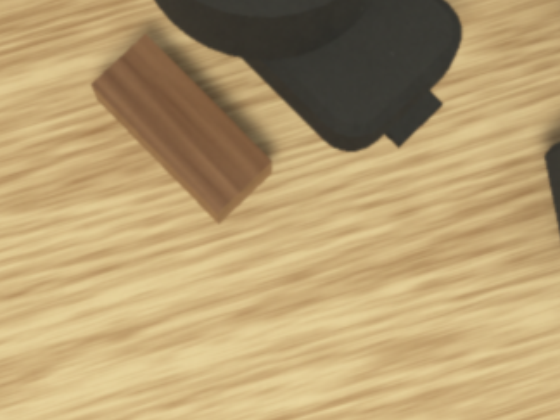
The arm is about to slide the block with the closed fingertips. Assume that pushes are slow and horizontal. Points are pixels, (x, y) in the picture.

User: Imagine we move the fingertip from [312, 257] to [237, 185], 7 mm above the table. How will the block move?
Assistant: It slides along with almost no turn.
